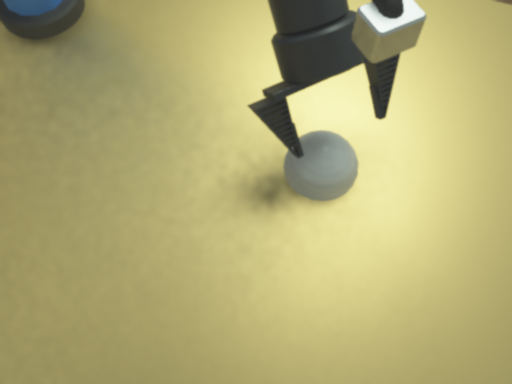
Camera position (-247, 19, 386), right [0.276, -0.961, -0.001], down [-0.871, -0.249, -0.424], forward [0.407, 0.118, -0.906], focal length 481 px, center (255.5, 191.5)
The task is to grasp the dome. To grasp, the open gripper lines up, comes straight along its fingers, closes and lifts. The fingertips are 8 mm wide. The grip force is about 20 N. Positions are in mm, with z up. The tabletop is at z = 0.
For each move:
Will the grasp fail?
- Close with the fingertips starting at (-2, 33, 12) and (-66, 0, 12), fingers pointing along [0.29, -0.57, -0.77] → No
